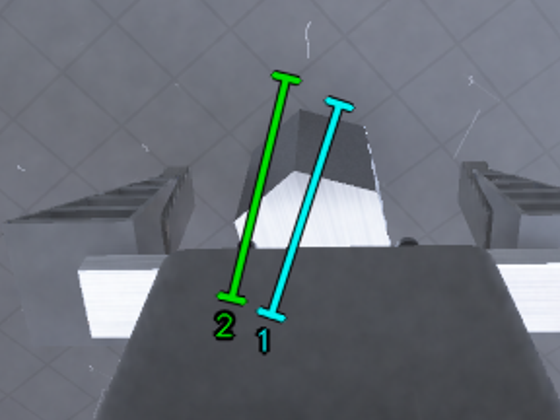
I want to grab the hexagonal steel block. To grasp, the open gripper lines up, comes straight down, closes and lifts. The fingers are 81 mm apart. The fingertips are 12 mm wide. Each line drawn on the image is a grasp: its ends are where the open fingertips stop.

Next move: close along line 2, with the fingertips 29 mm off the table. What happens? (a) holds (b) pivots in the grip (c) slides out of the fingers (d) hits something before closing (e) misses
a
